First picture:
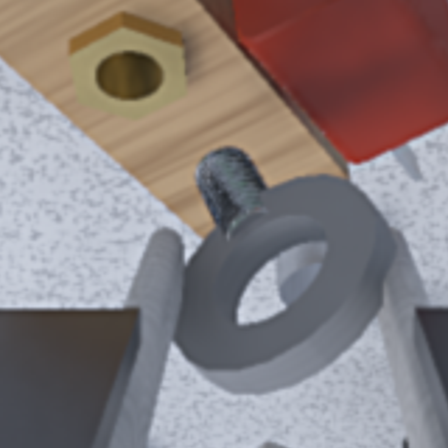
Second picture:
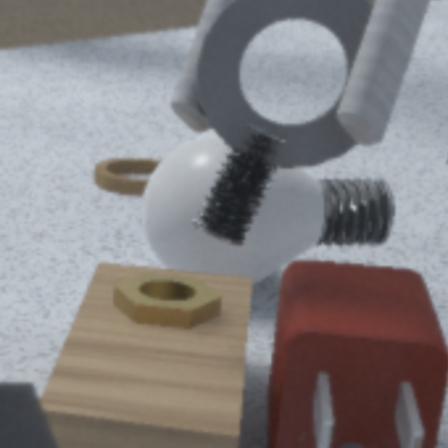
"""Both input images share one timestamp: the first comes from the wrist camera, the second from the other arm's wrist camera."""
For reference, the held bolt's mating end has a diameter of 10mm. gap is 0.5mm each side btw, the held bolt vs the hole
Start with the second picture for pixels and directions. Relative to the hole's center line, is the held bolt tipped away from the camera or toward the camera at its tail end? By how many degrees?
away, 10°
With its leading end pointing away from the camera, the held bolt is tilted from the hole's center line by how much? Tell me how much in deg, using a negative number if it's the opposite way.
-10
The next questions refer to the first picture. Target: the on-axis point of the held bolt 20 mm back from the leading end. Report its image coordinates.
[258, 238]
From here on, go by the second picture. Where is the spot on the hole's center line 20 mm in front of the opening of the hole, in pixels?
[176, 191]
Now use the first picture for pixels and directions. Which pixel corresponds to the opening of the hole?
[129, 76]
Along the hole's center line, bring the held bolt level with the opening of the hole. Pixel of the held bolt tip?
[216, 99]
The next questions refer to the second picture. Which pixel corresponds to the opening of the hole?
[167, 290]
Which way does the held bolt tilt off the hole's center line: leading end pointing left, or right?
left
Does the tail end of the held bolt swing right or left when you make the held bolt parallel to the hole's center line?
left
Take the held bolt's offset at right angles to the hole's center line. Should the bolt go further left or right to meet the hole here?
left
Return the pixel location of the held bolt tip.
[217, 235]
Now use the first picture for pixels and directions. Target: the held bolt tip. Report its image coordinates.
[224, 172]
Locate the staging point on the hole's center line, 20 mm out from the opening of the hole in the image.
[133, 169]
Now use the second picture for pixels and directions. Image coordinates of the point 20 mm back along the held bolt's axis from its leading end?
[266, 131]
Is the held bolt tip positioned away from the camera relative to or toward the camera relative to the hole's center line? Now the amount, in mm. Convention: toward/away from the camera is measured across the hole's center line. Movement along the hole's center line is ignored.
toward, 13 mm
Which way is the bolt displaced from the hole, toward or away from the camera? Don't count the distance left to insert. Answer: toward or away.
toward
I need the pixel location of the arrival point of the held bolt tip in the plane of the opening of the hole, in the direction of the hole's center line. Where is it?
[208, 319]
